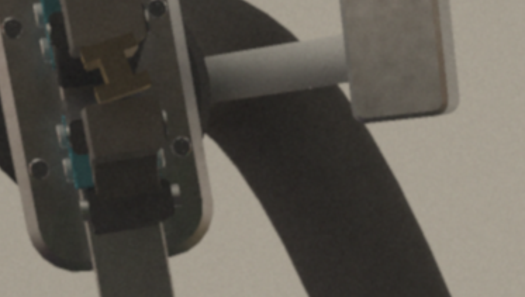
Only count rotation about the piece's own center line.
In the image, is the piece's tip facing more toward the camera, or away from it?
toward
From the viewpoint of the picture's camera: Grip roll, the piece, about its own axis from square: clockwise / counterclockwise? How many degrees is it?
counterclockwise, 11°
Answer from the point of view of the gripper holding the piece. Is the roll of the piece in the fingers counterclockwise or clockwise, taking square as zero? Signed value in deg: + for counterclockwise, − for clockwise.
-11
